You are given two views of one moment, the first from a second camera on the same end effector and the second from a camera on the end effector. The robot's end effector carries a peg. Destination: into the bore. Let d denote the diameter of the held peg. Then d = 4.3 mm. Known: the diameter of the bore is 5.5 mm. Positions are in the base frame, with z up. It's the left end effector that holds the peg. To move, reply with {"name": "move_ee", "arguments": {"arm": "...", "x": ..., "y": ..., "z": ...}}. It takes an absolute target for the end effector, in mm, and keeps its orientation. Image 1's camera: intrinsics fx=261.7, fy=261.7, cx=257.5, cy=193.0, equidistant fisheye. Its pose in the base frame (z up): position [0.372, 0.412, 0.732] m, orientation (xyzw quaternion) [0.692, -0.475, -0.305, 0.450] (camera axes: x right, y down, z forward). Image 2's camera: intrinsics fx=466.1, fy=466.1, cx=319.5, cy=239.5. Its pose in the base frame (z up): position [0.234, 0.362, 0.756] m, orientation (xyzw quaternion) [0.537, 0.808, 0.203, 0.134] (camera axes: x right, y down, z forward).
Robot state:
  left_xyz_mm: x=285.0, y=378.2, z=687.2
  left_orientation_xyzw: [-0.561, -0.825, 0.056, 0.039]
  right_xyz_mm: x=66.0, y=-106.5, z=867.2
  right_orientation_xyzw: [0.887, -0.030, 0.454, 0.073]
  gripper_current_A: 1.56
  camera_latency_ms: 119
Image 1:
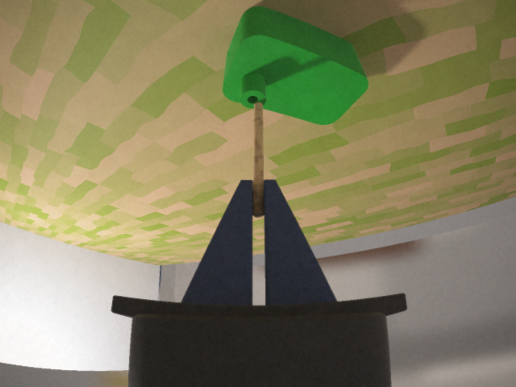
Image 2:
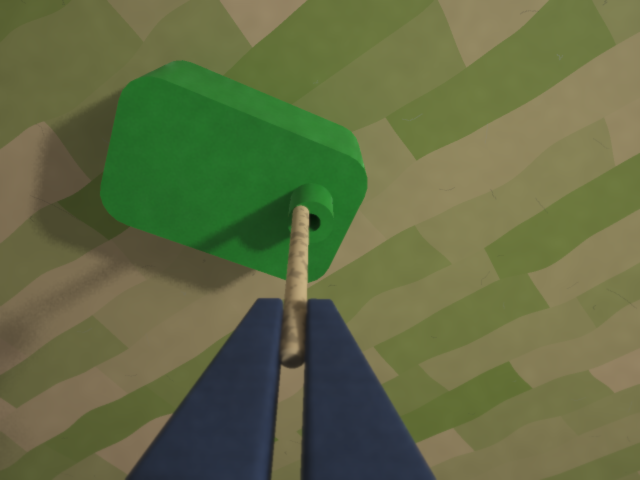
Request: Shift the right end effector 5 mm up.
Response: {"name": "move_ee", "arguments": {"arm": "right", "x": 66.0, "y": -106.5, "z": 872.2}}
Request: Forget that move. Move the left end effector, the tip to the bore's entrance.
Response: {"name": "move_ee", "arguments": {"arm": "left", "x": 287.0, "y": 381.8, "z": 687.0}}
